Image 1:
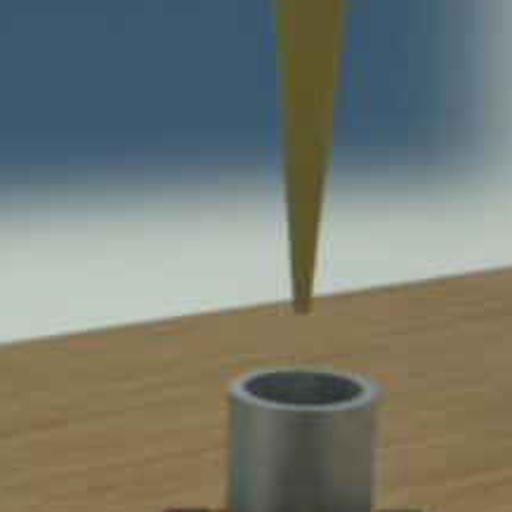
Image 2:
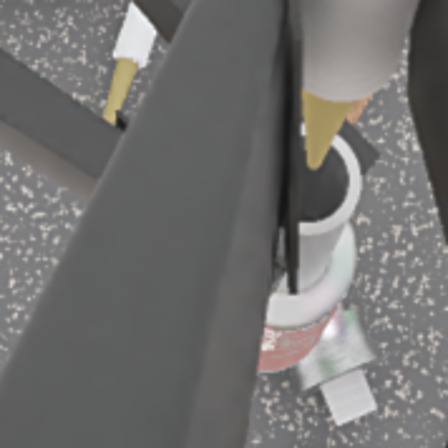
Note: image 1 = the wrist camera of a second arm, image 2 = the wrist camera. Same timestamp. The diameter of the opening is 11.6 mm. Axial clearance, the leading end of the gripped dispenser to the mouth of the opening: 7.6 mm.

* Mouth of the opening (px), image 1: (303, 387)
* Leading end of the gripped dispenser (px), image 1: (301, 311)
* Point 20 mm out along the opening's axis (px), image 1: (310, 183)
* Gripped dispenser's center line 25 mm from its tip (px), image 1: (307, 45)
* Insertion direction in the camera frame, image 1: [0.00, 0.96, 0.28]
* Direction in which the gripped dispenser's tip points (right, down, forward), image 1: [0.02, 0.94, 0.33]
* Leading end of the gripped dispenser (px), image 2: (313, 162)
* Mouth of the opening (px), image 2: (306, 178)
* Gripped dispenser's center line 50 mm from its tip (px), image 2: (345, 11)
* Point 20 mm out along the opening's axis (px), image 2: (319, 137)
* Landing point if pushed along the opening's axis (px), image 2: (308, 177)
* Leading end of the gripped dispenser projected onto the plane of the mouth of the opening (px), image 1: (298, 387)
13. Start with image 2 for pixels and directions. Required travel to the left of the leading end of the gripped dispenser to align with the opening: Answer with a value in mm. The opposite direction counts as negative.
0.4
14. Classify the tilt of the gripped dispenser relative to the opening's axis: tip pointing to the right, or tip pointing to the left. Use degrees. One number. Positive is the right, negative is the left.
1
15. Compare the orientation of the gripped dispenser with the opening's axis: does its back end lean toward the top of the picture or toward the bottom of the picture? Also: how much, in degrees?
Up, 3°
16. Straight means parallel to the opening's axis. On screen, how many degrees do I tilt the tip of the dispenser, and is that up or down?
3°, up
